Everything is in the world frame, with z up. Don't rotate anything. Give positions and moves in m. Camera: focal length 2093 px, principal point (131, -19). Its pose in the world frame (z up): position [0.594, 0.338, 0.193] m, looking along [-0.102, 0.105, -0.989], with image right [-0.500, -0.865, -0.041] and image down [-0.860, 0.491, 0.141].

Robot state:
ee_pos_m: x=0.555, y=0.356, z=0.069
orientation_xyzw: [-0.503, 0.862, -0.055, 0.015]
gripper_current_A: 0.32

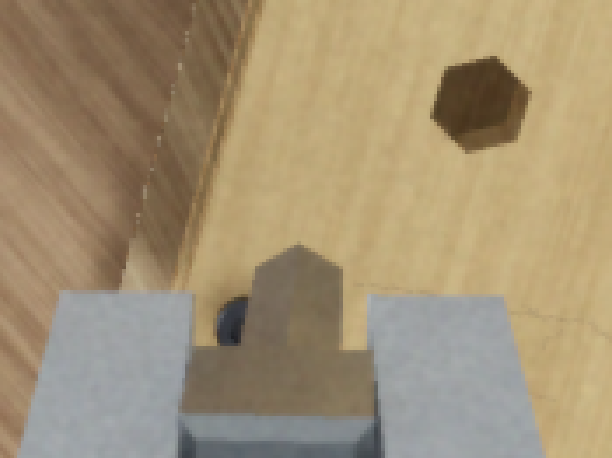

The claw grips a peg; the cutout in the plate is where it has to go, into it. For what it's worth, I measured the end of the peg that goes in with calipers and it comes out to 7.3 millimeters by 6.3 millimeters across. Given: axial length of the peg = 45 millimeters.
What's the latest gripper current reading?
0.32 A
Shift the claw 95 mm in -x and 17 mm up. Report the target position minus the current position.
x=-0.095, y=0.000, z=0.017
